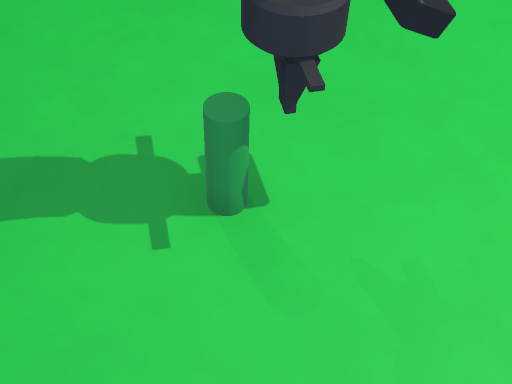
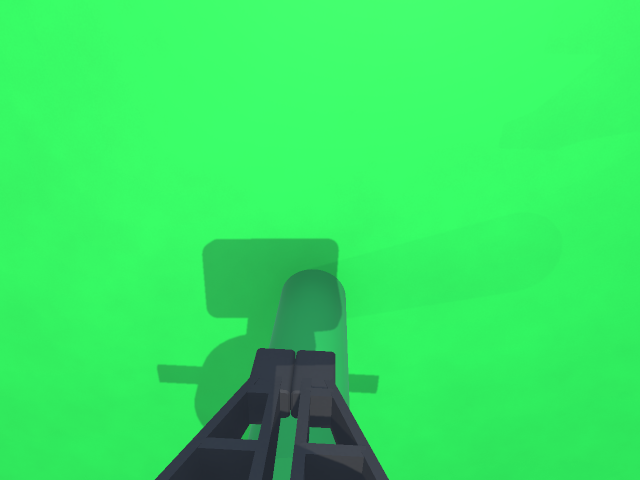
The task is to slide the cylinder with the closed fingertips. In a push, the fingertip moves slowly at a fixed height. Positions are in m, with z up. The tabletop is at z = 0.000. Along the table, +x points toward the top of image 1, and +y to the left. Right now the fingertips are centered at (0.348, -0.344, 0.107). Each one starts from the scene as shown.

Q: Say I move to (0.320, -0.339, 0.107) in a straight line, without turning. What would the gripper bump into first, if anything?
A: Nothing

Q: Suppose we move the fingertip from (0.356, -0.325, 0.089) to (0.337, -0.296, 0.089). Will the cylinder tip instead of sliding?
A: Yes.
